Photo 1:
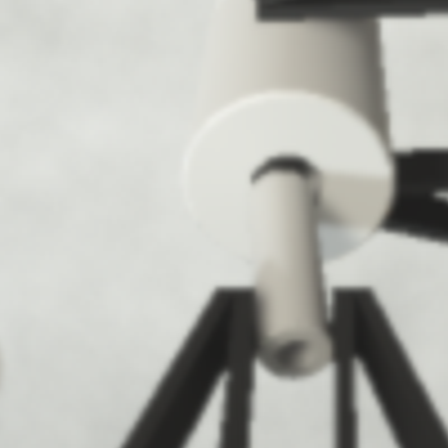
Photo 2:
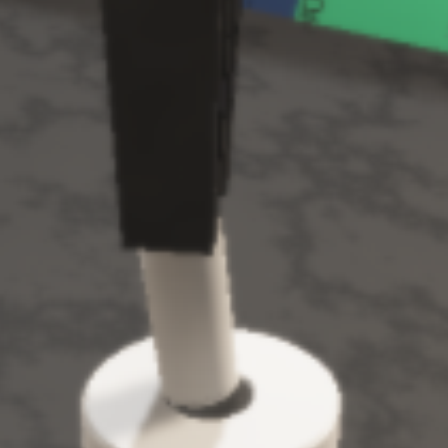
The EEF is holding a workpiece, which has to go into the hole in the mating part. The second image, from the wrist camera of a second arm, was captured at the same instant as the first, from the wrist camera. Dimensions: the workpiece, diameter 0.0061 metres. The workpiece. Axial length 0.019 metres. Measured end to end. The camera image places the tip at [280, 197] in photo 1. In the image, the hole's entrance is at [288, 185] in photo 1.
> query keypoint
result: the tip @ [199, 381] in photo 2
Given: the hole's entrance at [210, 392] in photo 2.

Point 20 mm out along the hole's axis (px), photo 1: [281, 333]
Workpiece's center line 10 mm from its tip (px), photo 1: [287, 272]
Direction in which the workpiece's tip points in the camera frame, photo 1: [-0.09, -0.50, 0.86]
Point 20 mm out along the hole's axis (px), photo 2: [207, 153]
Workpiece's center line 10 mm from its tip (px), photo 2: [185, 274]
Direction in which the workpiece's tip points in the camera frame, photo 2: [0.09, 0.85, 0.53]
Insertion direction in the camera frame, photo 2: [0.00, 0.89, 0.45]
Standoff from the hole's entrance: 1 mm
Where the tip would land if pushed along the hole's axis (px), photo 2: [199, 386]
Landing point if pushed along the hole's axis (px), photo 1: [280, 194]
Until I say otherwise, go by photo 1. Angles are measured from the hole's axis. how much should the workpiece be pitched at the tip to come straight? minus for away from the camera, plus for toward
-4°
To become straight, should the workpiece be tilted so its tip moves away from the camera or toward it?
It should be tilted so its tip moves away from the camera.
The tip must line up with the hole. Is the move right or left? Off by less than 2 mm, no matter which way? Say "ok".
ok
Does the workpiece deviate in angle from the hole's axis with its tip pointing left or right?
Left
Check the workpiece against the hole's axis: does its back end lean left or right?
Right
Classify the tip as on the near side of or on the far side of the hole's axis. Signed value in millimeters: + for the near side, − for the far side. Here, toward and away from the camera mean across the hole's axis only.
-1
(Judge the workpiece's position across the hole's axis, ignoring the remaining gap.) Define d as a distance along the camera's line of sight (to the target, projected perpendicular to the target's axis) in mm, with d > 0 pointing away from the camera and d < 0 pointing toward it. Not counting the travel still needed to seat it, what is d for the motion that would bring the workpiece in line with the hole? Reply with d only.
-1
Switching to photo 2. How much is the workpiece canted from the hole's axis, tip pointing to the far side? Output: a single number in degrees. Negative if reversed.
5
